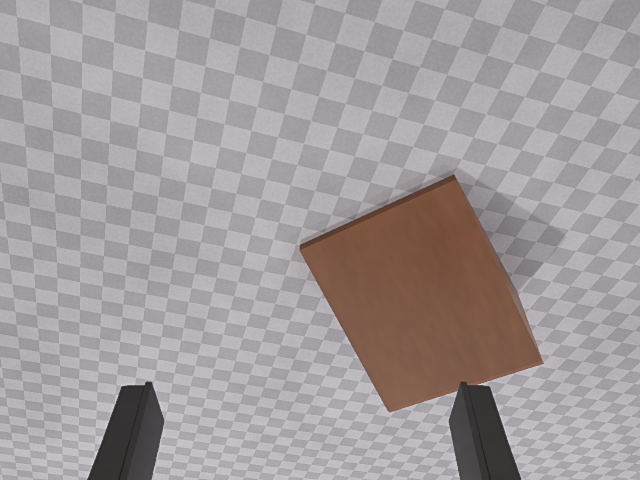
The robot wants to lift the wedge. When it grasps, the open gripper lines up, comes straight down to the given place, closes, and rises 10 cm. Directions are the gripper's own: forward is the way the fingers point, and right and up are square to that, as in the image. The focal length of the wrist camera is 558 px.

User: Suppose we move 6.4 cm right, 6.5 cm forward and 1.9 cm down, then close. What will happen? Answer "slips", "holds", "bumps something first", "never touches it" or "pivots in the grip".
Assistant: slips

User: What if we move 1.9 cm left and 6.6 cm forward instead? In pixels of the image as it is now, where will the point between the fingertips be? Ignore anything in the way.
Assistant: (248, 215)

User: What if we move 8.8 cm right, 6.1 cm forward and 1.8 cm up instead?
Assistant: (617, 178)

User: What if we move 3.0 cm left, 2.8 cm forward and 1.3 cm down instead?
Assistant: (198, 337)

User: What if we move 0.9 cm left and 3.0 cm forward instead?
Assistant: (272, 302)

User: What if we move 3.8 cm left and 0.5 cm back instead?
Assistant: (132, 419)

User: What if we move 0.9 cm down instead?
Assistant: (307, 423)
